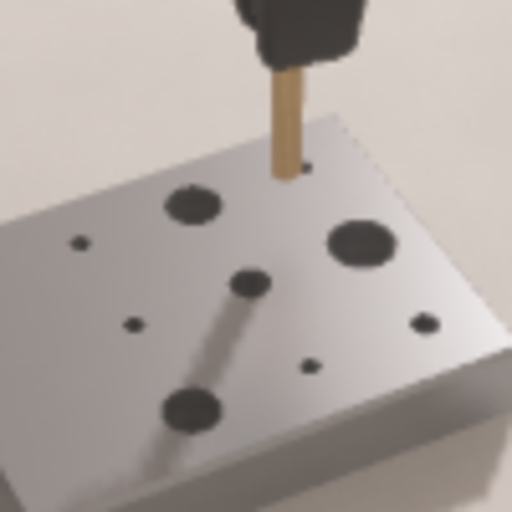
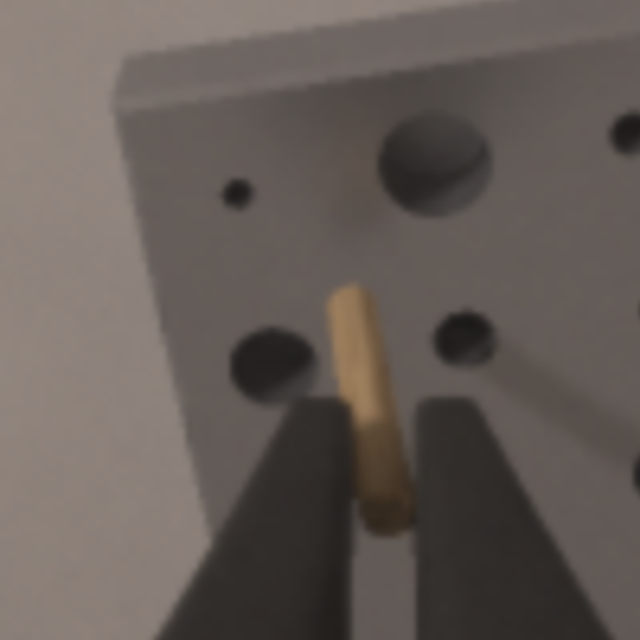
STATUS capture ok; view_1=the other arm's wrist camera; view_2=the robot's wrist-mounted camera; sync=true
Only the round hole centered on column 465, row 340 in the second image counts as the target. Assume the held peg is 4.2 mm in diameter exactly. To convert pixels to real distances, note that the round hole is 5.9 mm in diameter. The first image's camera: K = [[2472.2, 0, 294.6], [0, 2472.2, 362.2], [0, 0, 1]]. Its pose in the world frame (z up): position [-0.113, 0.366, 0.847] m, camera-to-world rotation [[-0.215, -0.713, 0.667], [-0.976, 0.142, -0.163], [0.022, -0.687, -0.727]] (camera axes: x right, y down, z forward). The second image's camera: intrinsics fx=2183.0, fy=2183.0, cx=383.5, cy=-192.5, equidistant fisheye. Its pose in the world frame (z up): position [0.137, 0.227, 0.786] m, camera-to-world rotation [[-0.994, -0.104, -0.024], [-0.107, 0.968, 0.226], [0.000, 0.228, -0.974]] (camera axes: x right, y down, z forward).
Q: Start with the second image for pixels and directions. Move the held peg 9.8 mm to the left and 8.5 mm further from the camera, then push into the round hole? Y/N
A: No. That move goes the wrong way. Tilt the held peg's rear end 5° to the left and 2° nearer to the camera, pivoting on its leading end. Shift the held peg 9.8 mm to the right and 8.5 mm further from the camera. Then guide it straight in.
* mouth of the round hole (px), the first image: (250, 283)
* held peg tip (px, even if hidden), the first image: (285, 172)
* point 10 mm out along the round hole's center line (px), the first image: (250, 230)
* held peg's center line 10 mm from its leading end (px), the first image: (287, 122)
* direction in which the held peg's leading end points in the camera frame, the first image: [-0.02, 0.61, 0.79]
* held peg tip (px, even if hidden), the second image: (351, 304)
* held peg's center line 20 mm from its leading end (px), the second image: (373, 426)
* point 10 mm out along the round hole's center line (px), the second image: (468, 393)
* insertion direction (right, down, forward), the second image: [0.00, -0.23, 0.97]
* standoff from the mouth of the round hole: 9.4 mm
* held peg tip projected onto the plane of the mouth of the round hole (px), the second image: (353, 258)
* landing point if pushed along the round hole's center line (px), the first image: (284, 222)

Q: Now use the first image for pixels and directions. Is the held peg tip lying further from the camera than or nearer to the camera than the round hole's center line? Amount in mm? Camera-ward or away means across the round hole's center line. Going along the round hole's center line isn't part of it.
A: 12.1 mm further

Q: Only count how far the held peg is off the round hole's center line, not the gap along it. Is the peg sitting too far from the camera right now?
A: Yes
